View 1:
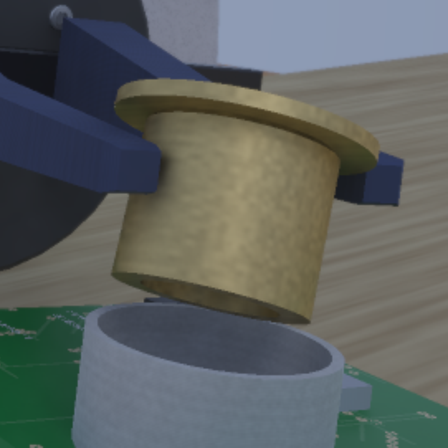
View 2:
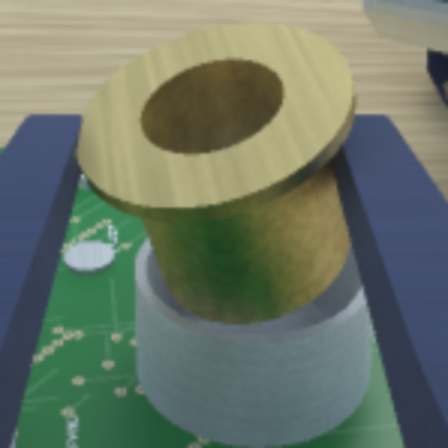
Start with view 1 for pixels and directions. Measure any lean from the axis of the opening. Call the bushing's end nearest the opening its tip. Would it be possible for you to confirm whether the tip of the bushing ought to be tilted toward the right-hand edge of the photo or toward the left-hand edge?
It ought to be tilted toward the right-hand edge.

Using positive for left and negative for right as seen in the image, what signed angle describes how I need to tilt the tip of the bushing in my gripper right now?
-5°

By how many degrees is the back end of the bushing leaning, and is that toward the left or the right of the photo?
5°, toward the right.

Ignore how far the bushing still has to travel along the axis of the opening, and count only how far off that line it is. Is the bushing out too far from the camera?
Yes

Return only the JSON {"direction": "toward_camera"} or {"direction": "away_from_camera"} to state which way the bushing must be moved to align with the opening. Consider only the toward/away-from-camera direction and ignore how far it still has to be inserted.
{"direction": "toward_camera"}

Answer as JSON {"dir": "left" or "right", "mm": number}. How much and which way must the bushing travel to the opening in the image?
{"dir": "right", "mm": 1.0}

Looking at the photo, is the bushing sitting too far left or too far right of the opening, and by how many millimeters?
Too far left, 1.0 mm

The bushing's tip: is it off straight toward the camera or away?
Toward, by 19°.

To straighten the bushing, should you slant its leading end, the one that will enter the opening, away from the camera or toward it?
away
